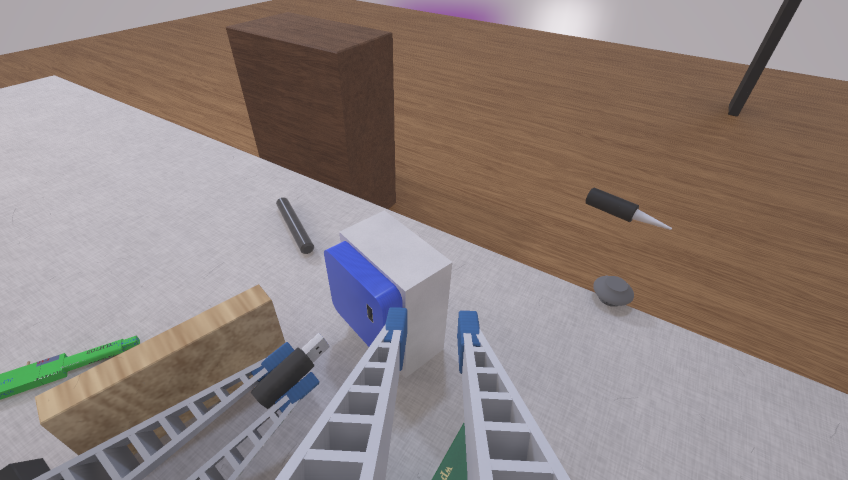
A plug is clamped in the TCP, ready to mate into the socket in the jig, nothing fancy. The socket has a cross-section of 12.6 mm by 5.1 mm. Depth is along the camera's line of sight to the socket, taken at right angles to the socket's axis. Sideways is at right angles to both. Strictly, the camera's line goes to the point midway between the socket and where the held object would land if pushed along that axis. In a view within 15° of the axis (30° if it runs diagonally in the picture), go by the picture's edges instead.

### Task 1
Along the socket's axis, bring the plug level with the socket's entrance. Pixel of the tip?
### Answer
(372, 310)

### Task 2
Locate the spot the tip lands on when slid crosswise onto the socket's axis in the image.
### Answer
(323, 342)

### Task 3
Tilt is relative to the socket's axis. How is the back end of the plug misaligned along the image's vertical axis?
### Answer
Tilted down

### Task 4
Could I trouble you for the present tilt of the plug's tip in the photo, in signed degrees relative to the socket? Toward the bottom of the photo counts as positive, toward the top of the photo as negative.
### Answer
-12°

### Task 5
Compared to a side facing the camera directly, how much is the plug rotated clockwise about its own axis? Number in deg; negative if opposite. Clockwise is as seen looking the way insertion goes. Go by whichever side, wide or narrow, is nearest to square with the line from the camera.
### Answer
-29

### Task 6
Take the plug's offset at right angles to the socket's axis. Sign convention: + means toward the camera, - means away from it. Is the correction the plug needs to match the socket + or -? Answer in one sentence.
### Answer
The correction is -.

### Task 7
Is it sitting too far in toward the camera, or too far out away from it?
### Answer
Too far in toward the camera

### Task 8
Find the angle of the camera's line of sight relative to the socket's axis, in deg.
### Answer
70

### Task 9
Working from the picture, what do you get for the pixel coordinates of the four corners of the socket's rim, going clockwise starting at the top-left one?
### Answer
(366, 303), (371, 308), (373, 322), (368, 317)

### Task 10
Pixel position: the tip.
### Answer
(324, 339)

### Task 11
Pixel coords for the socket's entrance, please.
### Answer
(369, 313)

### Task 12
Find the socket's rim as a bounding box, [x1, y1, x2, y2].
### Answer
[366, 303, 373, 322]

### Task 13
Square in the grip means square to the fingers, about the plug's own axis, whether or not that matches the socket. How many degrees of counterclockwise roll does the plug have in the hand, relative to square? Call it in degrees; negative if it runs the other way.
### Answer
24

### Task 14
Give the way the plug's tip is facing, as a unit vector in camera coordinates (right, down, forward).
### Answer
[0.67, -0.62, 0.41]

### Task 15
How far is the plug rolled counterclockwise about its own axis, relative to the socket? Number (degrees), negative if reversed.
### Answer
-4

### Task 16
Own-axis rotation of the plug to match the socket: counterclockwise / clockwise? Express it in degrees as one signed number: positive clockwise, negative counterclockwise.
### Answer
-4

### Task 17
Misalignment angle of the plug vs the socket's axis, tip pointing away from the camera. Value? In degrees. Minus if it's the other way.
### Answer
-8

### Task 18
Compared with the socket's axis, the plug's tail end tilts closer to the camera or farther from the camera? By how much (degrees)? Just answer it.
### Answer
8° farther
